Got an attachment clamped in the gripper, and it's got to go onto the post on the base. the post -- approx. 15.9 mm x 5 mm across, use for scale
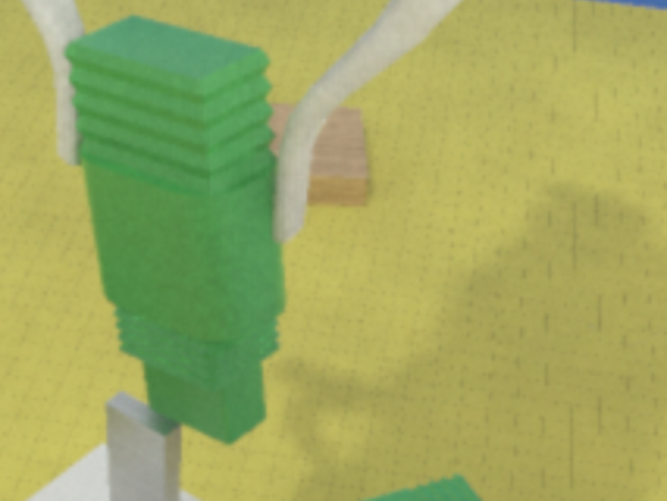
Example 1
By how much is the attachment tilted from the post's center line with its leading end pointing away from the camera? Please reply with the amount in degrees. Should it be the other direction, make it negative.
-6
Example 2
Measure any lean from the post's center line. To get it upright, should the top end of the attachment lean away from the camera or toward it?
toward
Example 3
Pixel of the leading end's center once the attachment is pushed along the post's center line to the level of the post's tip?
[207, 420]
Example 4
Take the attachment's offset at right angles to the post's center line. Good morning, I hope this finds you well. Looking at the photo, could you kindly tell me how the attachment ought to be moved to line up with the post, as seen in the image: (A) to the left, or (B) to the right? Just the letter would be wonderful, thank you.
A
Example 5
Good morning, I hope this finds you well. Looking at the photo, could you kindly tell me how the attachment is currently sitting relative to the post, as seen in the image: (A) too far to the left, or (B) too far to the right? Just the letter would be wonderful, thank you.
B
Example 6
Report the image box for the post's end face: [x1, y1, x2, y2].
[105, 390, 181, 437]
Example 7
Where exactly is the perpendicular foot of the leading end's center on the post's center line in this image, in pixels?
[142, 406]
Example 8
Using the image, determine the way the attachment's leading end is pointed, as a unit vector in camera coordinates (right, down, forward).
[0.05, 0.78, 0.63]
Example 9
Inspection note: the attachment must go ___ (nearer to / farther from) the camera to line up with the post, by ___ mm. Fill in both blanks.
Farther from, 2 mm
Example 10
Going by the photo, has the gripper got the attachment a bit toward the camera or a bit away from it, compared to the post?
A bit toward the camera, 2 mm.
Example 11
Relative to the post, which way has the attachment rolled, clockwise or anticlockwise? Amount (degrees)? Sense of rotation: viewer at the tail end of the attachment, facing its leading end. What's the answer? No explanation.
3° clockwise
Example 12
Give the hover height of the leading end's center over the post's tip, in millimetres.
2
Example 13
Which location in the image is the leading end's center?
[207, 413]
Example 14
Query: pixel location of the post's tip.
[142, 413]
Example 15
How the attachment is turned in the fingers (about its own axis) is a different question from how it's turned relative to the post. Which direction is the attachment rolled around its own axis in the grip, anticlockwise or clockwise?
Clockwise
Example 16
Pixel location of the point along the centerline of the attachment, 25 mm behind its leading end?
[194, 306]
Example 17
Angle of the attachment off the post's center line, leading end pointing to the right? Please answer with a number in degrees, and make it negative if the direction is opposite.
7
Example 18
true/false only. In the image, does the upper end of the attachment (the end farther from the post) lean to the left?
true
